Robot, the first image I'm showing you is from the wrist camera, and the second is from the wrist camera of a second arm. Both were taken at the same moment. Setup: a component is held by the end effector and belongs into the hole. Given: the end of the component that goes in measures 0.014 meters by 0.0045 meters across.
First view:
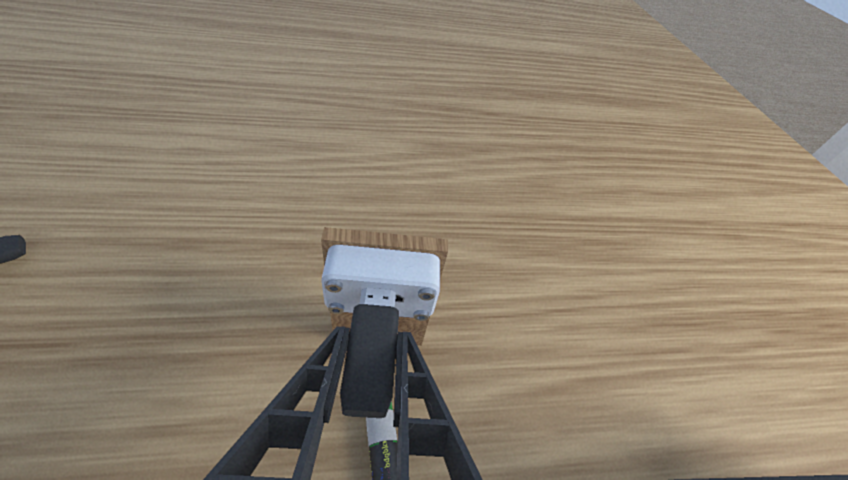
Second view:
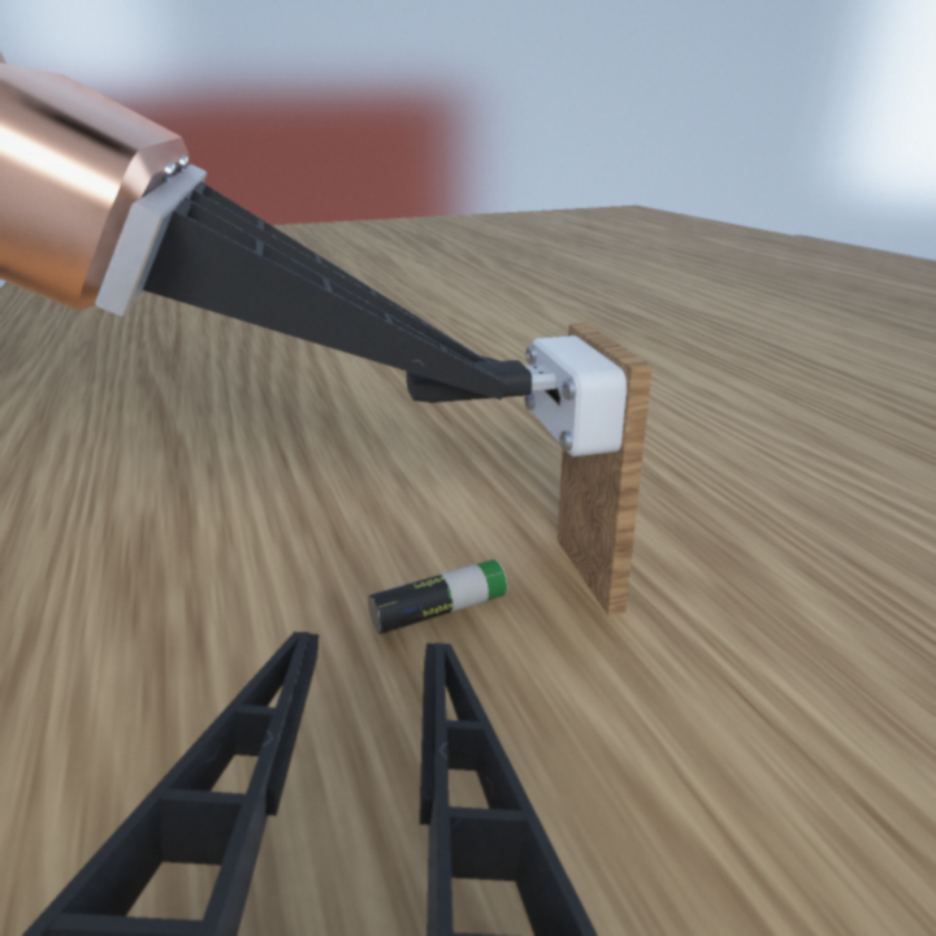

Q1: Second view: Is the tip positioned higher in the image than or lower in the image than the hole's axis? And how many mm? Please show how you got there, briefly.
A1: Tip at (549, 375), hole at (552, 391)
Gap along the axis ≈ 0.2 mm
Pushed straight in, it lands at (550, 375)
Its miss has a component of 16.0 px up in the image
Scale that way ≈ 2.95 px/mm
Offset = 16.0 / 2.95 = 5.4 mm
So: higher, 5.4 mm

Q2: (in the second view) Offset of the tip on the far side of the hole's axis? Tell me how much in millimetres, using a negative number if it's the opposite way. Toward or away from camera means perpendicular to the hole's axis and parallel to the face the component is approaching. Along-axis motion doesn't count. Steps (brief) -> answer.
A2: The second view: tip at (549, 375), hole at (552, 391)
The first view: tip at (378, 291), hole at (385, 297)
Let g be the gap along the axis, d the offset away from the second view's camera, and s the offset downward in the second view
s ≈ -5.4 mm
In the second view it looks 0.6 mm out along the axis: 0.94 g + 0.33 d = 0.6
In the first view it looks -3.2 mm across the axis (right is positive): -0.93 d + 0.36 s = -3.2
Solving: g = 0.2 mm, d = 1.4 mm
So: 1.4
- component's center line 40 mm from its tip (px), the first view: (367, 389)
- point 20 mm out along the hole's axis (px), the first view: (381, 341)
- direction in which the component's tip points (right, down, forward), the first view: [0.02, -0.75, 0.66]
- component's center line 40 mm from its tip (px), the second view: (434, 383)
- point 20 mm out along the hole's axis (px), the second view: (496, 396)
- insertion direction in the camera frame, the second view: [0.97, -0.11, 0.21]
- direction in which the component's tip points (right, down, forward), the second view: [0.97, -0.10, 0.22]
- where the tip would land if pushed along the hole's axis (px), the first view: (378, 290)
